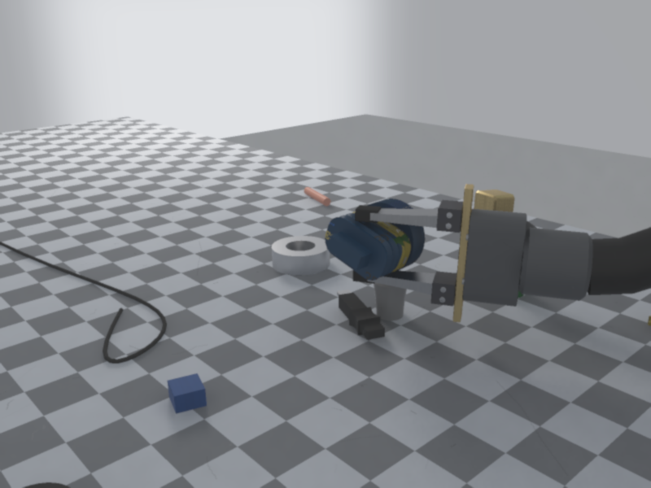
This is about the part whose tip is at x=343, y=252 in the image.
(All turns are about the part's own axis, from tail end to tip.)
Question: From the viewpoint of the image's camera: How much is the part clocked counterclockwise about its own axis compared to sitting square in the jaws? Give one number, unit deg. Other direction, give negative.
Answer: -19
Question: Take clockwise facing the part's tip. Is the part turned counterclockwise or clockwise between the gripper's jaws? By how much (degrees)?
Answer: Clockwise, 19°
